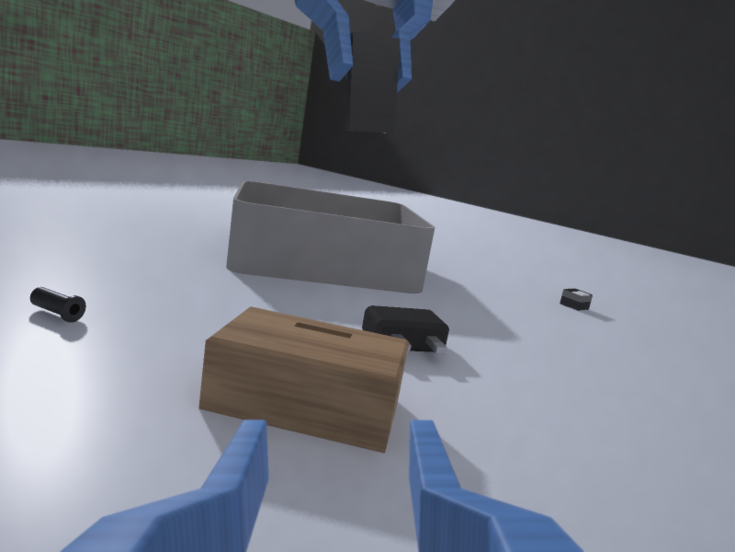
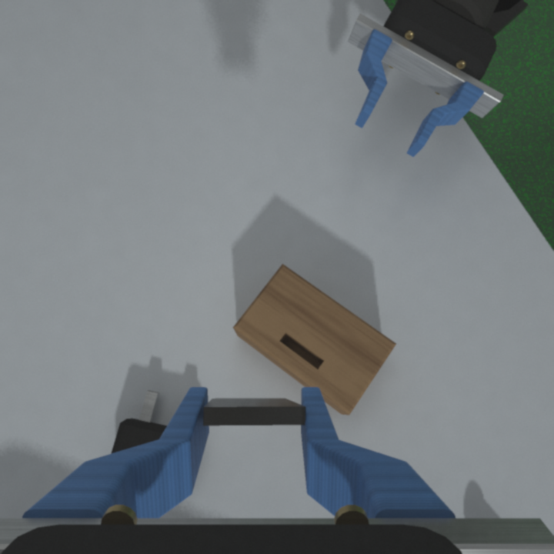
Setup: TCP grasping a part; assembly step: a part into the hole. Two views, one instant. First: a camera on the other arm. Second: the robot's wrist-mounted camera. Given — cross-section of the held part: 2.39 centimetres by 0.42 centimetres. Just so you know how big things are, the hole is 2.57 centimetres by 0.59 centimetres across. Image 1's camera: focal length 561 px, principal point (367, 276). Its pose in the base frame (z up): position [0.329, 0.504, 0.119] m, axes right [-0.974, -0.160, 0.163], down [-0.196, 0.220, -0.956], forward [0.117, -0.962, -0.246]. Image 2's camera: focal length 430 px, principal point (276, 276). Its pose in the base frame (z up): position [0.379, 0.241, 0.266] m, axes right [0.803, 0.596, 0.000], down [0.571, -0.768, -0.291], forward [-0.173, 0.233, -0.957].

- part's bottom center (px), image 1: (370, 131)
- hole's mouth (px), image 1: (323, 330)
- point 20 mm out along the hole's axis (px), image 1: (329, 287)
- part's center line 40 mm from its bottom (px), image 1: (374, 40)
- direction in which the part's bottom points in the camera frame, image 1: [-0.05, 0.97, 0.24]
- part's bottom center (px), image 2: (249, 404)
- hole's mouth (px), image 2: (301, 350)
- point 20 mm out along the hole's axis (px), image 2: (303, 345)
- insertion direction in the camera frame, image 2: [0.00, 0.29, 0.96]
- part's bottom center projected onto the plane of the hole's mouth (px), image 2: (259, 405)
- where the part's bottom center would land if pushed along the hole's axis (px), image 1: (342, 308)
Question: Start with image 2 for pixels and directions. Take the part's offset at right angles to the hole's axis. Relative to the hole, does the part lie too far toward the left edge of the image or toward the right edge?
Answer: It lies too far toward the left edge.
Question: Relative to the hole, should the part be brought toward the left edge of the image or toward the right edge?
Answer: It should be brought toward the right edge.
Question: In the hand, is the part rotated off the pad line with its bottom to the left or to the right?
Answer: left
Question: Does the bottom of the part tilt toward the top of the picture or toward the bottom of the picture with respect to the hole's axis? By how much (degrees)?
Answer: up, 4 deg
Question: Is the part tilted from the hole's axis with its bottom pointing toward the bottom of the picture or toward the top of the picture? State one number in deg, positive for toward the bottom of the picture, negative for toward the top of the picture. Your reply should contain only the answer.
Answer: -4
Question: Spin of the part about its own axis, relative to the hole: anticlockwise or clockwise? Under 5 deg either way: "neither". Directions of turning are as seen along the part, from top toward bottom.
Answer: anticlockwise
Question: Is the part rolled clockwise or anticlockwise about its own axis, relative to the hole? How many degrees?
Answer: anticlockwise, 37 deg
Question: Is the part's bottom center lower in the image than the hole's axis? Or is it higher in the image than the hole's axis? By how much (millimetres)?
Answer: lower, 28.6 mm
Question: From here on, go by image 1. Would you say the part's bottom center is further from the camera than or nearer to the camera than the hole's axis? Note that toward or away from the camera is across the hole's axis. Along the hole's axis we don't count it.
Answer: further
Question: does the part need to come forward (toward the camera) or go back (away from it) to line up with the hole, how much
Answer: forward, 35.6 mm
